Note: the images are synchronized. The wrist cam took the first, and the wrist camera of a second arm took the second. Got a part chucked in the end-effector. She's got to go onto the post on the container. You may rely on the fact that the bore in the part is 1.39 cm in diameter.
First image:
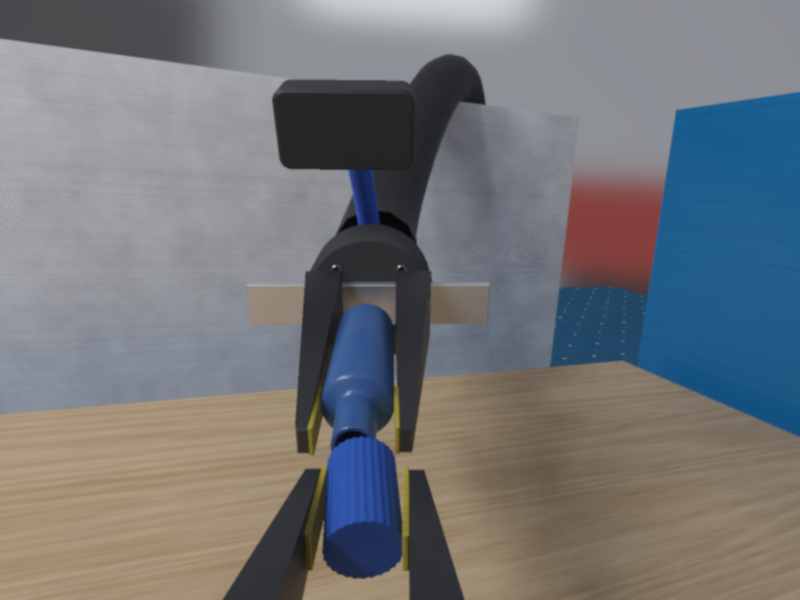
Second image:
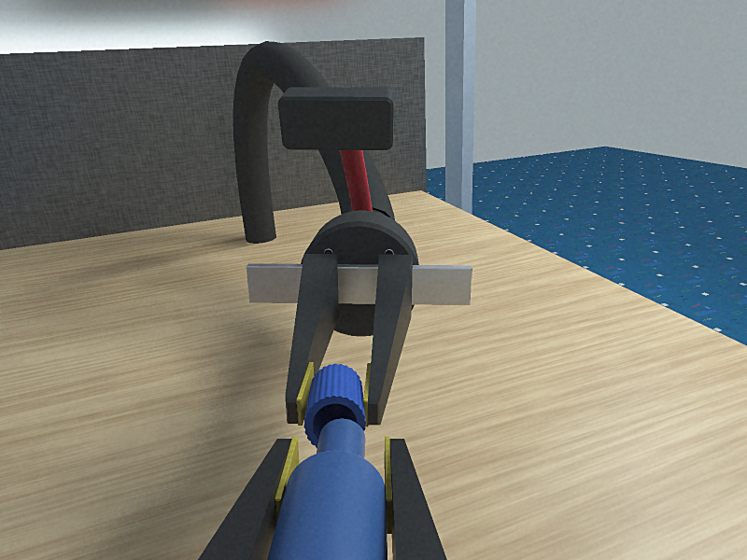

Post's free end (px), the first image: (353, 446)
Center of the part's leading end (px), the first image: (361, 463)
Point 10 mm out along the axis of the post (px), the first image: (350, 468)
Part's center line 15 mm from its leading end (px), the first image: (362, 506)
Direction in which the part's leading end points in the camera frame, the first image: [-0.10, -0.41, 0.91]
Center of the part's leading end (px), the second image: (335, 424)
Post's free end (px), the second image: (342, 438)
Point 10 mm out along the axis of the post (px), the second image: (344, 419)
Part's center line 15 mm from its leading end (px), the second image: (335, 403)
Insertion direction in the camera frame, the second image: [0.00, 0.26, -0.96]
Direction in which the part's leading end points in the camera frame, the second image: [0.07, 0.16, -0.98]
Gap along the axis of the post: 7.4 mm
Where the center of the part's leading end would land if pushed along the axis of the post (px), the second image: (332, 439)
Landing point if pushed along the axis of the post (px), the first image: (362, 447)
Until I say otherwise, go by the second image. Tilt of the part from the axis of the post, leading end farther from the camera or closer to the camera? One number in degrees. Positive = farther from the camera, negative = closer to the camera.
-7
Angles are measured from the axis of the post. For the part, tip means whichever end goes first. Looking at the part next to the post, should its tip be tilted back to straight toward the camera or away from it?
Its tip should be tilted back away from the camera.
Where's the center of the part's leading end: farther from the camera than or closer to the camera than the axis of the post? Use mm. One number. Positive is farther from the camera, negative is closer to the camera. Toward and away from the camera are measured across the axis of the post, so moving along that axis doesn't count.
0.7
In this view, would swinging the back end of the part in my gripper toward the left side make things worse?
Yes
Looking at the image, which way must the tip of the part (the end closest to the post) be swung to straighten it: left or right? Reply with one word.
left
